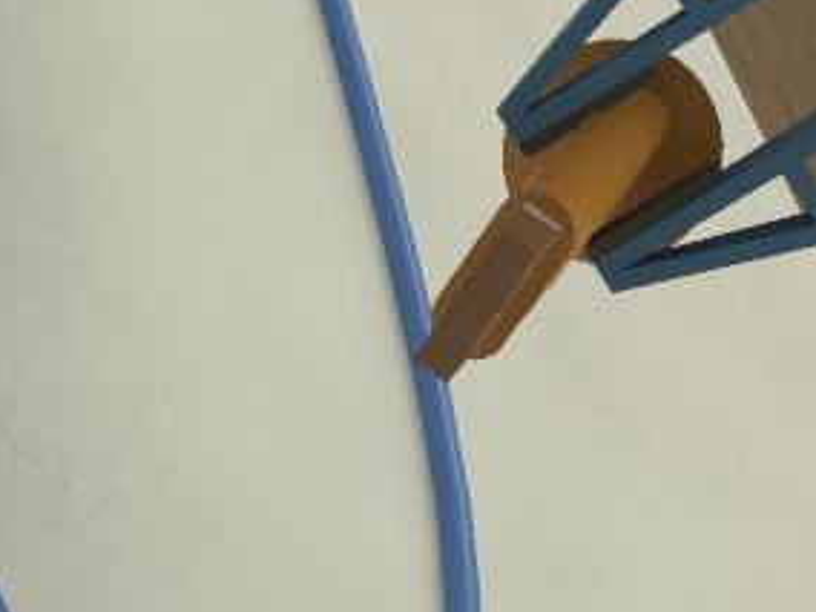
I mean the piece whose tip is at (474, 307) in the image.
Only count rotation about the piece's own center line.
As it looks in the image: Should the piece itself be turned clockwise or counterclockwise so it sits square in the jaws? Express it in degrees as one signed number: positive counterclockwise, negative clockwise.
-24
